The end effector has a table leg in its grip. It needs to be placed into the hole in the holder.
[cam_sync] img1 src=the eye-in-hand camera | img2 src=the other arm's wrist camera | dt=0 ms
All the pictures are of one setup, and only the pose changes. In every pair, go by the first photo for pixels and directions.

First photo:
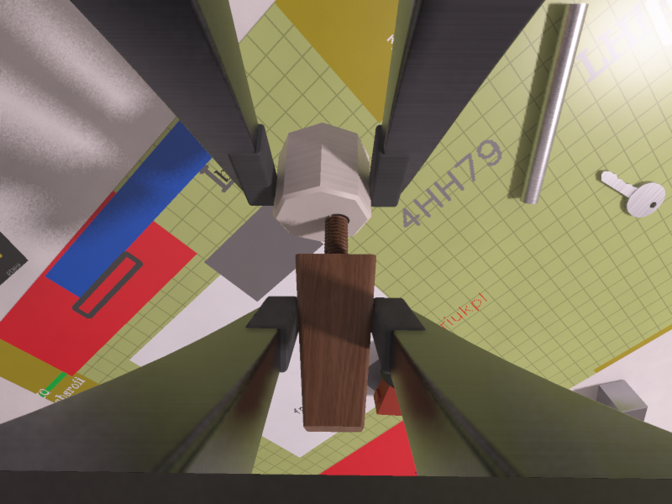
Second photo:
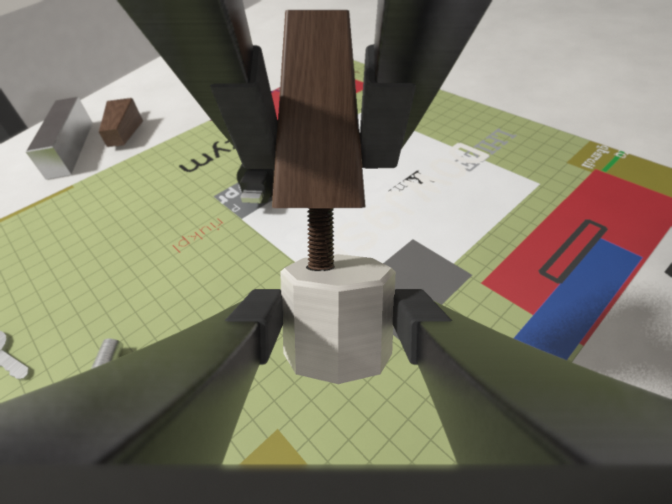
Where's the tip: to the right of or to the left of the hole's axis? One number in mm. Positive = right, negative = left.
0
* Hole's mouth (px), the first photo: (337, 220)
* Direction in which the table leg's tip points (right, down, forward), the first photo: [0.01, -0.88, 0.48]

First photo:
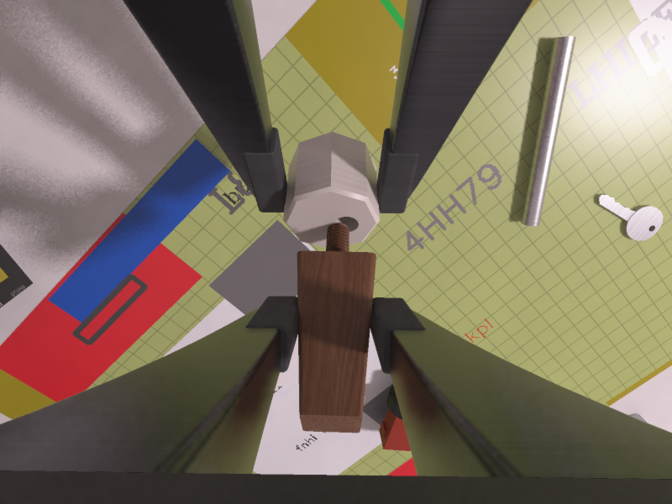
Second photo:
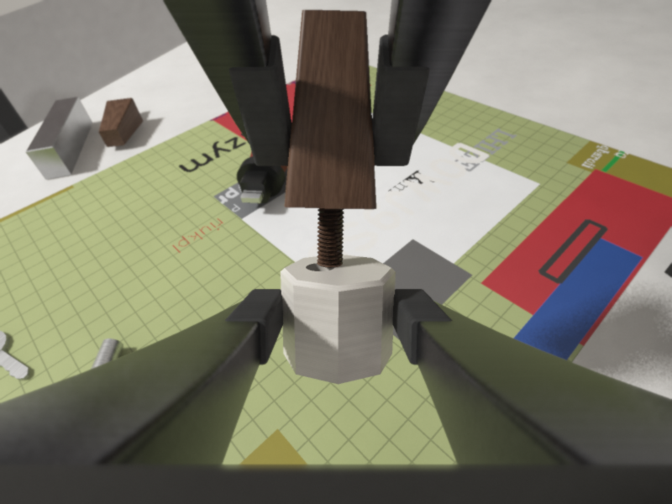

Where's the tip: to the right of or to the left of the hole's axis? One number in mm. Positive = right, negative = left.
-3
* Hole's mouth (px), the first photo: (346, 224)
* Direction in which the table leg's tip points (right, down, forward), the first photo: [0.03, -0.79, 0.61]

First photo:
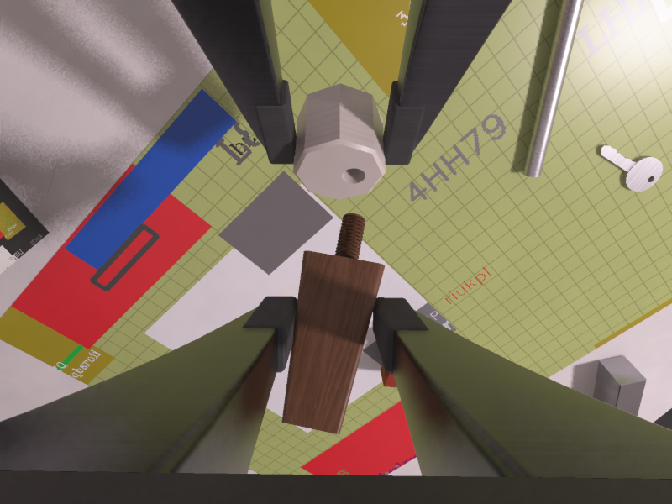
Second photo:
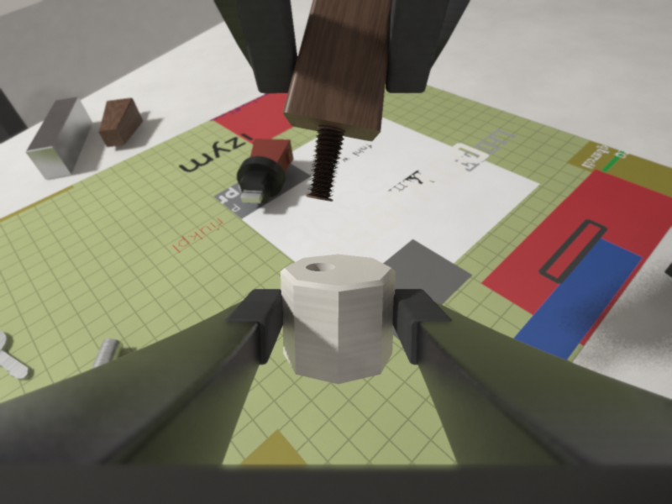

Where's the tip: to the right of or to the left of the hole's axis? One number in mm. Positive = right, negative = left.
0
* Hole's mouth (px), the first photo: (353, 176)
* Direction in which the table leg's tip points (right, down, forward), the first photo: [0.19, -0.91, 0.38]

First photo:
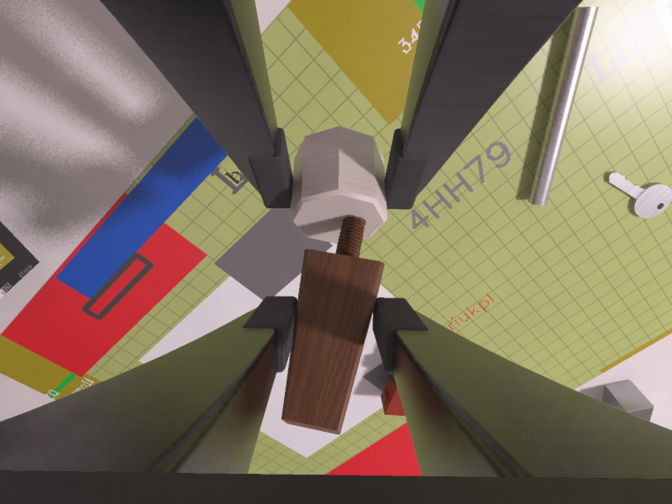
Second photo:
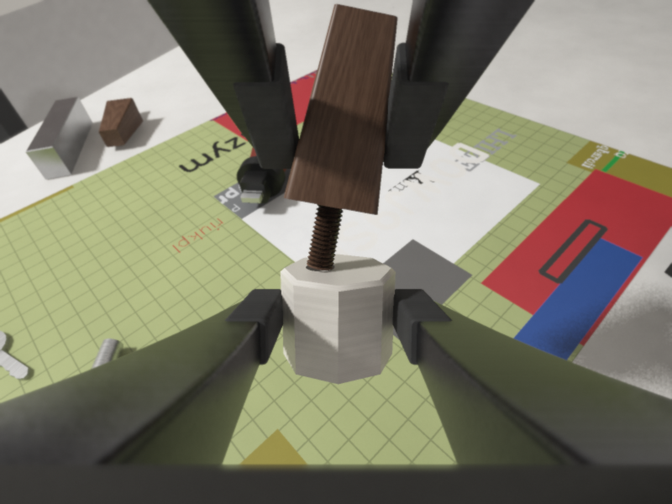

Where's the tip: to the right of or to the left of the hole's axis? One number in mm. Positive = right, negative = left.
0
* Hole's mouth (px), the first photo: (353, 223)
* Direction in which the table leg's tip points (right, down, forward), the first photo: [0.19, -0.87, 0.45]

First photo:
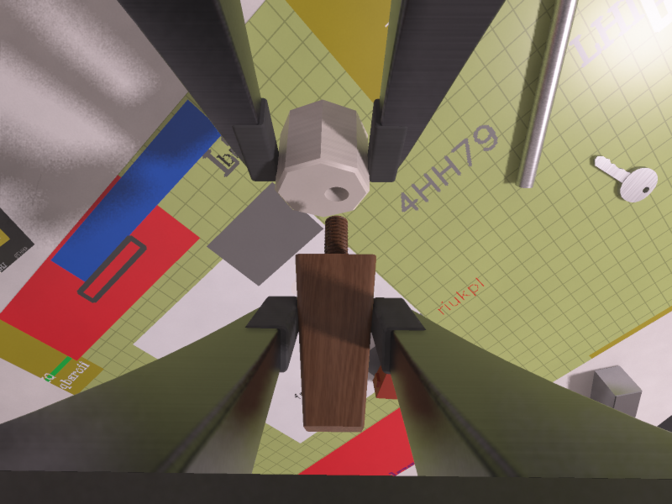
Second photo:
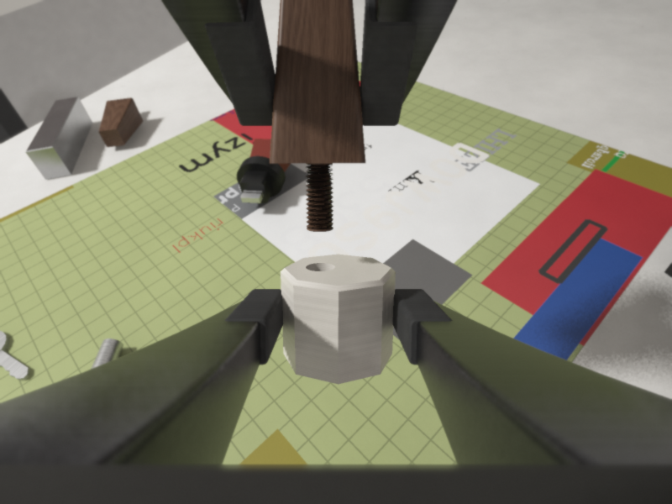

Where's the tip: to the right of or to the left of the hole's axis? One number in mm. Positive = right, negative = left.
0
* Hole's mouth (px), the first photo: (336, 194)
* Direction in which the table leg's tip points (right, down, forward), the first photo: [0.01, -0.88, 0.48]
